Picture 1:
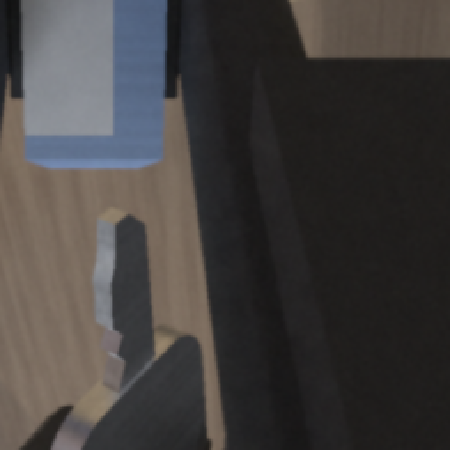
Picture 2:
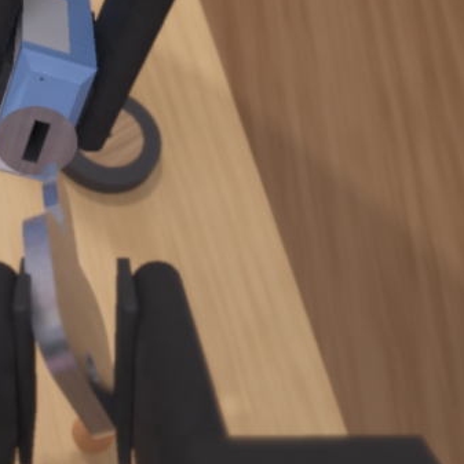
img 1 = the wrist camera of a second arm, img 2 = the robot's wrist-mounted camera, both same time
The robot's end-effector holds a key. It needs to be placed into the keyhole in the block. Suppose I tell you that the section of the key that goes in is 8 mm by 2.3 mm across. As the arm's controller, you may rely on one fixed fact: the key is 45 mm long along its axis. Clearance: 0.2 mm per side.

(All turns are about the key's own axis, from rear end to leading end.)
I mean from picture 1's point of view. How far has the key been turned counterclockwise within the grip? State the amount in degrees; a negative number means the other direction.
-20
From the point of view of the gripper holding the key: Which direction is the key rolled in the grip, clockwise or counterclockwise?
Counterclockwise
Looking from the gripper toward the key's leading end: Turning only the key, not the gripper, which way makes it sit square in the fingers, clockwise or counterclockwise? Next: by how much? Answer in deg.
Clockwise, 20 deg
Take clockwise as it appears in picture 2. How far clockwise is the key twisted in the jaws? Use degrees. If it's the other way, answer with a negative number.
-20
